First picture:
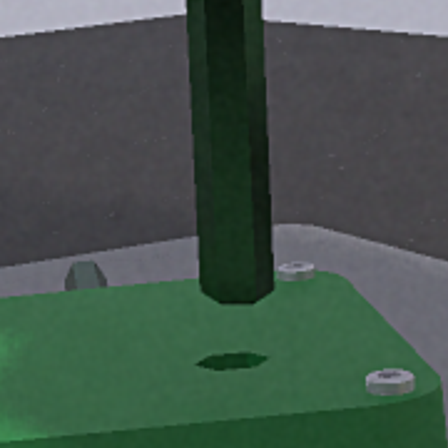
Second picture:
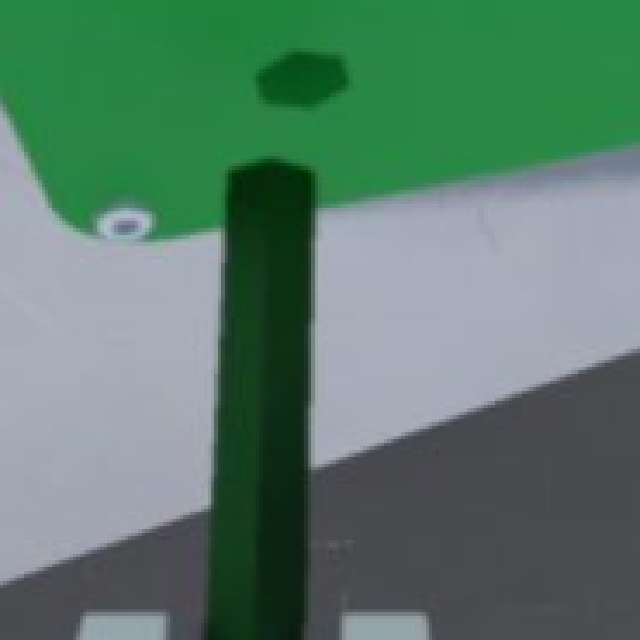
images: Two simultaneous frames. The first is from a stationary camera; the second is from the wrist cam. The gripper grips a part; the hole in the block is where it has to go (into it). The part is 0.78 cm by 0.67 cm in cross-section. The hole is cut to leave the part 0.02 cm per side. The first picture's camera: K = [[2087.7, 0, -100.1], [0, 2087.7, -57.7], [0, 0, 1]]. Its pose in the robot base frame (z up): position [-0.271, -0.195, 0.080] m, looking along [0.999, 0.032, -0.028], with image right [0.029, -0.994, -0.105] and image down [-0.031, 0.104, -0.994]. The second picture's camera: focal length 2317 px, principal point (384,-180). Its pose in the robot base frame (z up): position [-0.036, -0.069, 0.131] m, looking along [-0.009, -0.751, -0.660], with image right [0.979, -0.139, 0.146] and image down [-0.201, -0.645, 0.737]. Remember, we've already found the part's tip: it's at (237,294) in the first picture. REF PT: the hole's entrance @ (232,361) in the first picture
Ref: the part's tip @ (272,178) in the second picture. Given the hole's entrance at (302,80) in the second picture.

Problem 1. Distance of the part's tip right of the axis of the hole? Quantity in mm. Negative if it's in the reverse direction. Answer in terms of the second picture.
-3
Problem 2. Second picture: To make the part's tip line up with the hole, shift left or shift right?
Right
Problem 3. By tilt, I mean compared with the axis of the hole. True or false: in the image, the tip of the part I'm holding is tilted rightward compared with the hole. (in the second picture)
True
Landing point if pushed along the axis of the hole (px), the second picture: (260,95)
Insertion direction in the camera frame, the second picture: [-0.15, -0.74, 0.66]
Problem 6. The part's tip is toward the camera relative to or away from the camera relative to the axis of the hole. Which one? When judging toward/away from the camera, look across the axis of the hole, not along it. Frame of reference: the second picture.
Away
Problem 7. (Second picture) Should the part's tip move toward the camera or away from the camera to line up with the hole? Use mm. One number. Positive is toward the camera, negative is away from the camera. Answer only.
1
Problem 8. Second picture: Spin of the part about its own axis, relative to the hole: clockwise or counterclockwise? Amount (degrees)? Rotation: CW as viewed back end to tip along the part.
7.9° clockwise
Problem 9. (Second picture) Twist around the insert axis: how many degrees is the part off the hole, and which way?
7.9°, clockwise
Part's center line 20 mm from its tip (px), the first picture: (229,111)
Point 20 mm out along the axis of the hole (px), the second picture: (336,303)
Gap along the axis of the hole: 8 mm
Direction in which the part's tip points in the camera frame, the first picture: [0.07, 0.98, 0.18]
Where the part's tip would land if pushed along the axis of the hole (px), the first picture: (244,368)
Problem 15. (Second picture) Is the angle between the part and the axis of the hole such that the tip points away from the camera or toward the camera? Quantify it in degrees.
2.8° toward
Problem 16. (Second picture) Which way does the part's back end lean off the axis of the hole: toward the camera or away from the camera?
Away
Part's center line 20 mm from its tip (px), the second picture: (263,425)
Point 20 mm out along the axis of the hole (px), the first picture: (213,176)
